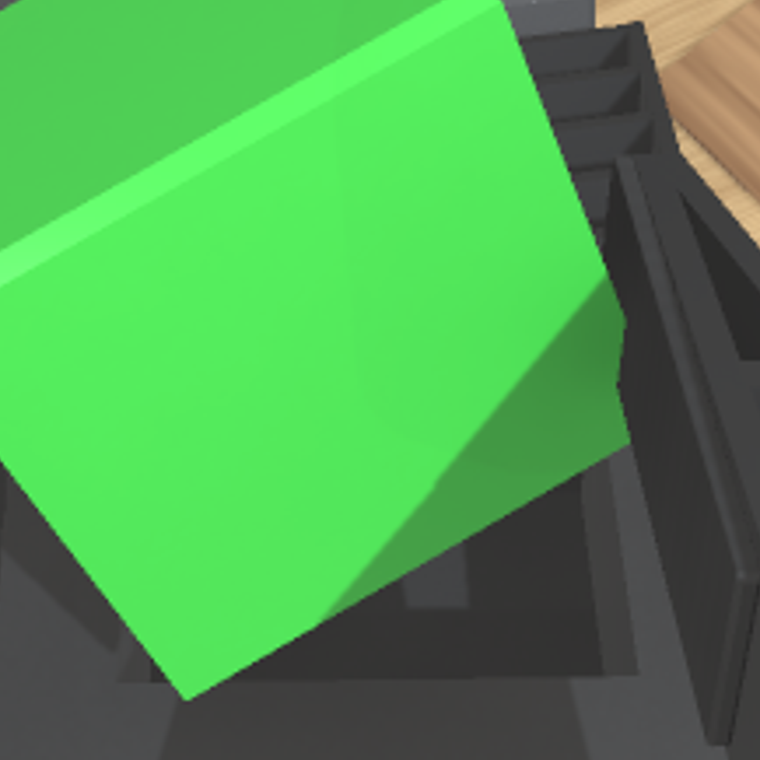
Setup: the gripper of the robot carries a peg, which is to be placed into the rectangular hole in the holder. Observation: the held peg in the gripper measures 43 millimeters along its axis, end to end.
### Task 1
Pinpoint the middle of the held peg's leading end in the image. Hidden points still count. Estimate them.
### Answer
(364, 450)

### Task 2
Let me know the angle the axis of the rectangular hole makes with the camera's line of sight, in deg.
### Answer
26

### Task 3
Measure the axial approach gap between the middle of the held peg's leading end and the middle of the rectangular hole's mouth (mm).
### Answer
11.5

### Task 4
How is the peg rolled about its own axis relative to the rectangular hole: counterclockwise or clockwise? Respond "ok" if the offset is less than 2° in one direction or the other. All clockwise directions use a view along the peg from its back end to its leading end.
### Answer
counterclockwise

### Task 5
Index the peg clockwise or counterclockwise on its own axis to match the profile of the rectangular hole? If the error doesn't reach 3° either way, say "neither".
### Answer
clockwise

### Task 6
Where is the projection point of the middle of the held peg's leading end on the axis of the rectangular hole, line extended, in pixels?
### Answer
(364, 453)

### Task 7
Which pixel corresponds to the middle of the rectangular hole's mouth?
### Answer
(367, 523)

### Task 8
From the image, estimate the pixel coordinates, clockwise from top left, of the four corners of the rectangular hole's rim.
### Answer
(131, 389), (597, 377), (639, 676), (115, 683)

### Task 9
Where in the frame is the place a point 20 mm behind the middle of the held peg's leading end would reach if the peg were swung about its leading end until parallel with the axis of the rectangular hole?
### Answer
(358, 304)

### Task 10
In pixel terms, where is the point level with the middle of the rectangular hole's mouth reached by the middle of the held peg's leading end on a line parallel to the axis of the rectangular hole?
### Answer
(367, 520)

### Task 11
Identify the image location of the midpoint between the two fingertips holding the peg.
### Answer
(267, 229)

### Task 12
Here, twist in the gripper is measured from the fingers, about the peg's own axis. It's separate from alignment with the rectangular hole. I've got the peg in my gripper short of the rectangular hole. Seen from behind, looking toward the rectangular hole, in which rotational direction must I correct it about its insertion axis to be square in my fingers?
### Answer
Clockwise

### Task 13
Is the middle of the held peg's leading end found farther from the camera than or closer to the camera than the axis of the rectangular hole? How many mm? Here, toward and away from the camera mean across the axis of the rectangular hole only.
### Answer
0.2 mm farther

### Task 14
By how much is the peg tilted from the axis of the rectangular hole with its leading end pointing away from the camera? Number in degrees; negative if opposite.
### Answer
-9

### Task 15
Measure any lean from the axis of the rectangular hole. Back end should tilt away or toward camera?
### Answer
toward

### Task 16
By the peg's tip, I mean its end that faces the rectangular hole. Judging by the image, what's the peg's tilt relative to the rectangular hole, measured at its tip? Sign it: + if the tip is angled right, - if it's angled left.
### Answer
17°

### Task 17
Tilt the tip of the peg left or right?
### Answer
Left
